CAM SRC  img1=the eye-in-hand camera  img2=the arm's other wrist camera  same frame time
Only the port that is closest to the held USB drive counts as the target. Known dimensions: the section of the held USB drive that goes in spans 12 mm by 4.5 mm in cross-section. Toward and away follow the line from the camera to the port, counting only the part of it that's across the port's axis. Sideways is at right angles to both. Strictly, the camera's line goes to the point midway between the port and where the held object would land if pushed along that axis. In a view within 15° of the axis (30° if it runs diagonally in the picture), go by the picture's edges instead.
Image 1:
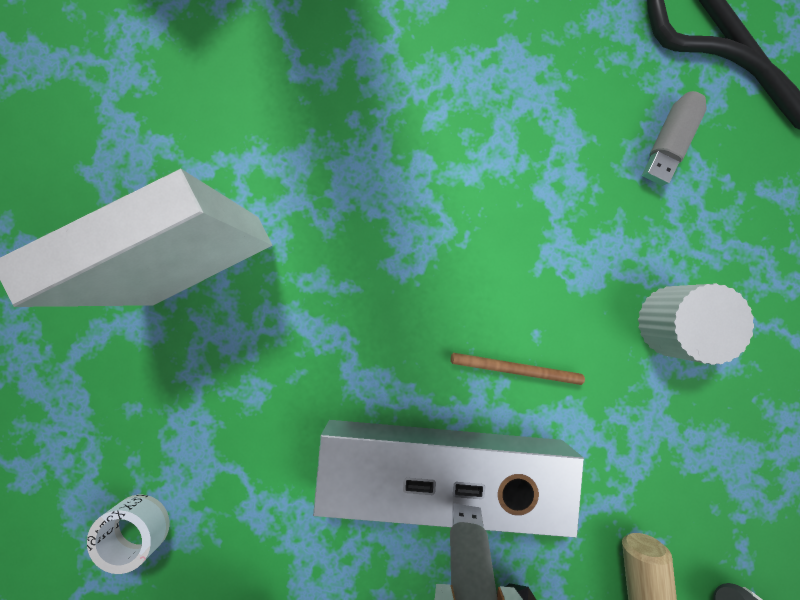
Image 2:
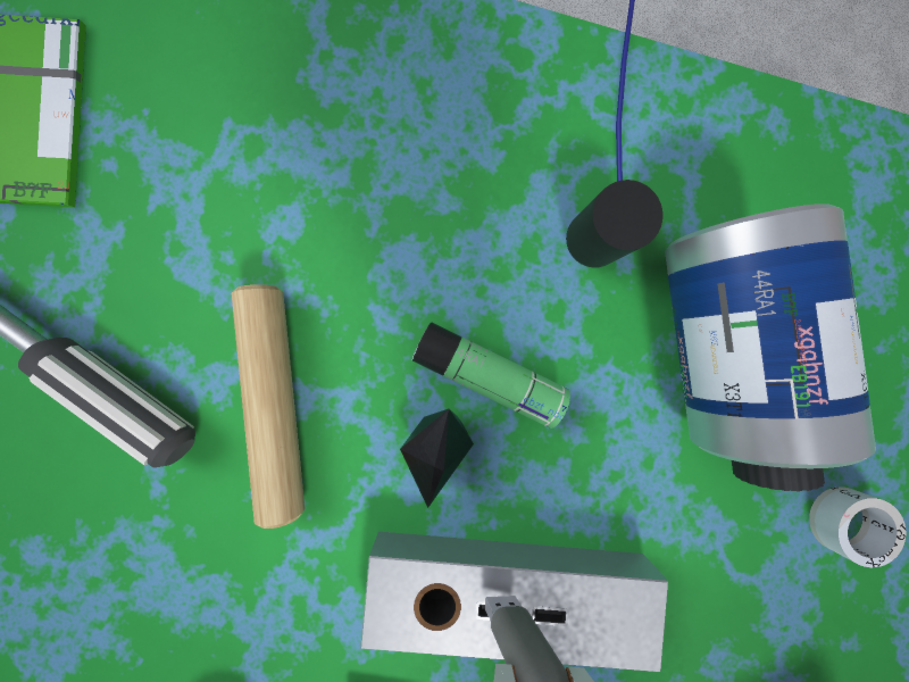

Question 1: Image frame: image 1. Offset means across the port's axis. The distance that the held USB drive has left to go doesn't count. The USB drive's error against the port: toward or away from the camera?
Away

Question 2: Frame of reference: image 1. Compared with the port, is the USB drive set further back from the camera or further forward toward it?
Further back

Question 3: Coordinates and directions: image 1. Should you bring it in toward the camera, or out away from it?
In toward the camera

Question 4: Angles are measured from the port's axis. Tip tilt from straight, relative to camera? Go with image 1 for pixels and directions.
5° toward the camera.

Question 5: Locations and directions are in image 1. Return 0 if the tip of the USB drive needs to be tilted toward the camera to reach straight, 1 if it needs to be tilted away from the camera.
1

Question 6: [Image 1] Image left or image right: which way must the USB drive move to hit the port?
Image right

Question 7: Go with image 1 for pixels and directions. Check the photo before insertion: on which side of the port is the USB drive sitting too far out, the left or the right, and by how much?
The left, 4.0 mm

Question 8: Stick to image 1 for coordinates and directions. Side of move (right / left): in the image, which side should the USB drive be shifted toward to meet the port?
Right

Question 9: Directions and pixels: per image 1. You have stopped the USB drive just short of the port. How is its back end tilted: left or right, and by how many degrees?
Left, 11°

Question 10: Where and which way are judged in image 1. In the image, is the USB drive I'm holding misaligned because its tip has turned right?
Yes
